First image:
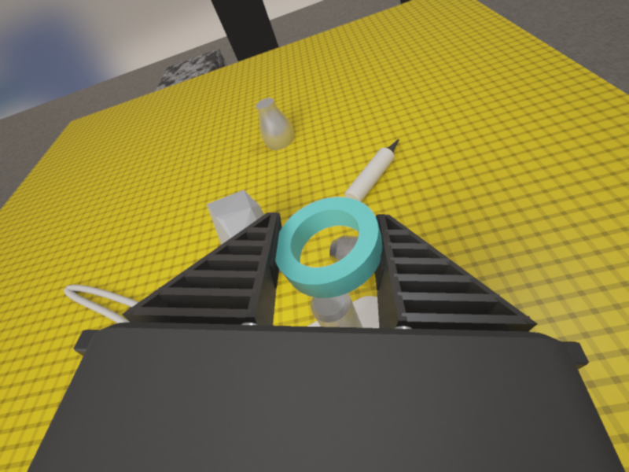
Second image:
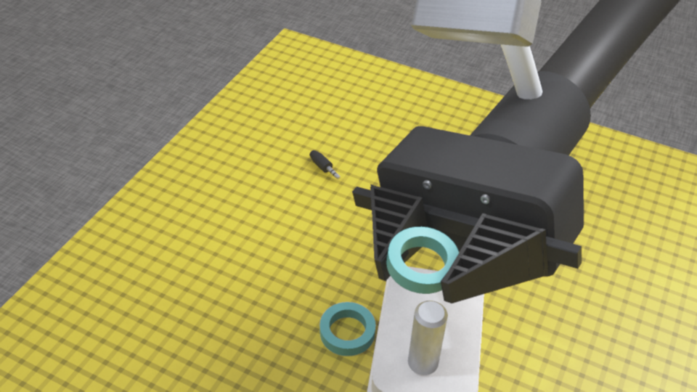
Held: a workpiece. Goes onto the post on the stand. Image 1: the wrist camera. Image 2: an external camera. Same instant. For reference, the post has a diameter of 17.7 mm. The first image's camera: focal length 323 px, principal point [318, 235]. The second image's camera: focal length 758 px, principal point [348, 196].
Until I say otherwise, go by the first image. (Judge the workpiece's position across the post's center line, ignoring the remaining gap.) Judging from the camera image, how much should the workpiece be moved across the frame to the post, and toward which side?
8.7 mm toward the left

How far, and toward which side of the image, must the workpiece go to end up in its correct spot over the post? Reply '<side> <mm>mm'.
left 8.7mm

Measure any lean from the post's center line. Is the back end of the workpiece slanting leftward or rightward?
It slants leftward.

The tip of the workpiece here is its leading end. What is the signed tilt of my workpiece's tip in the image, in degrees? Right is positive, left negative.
3°
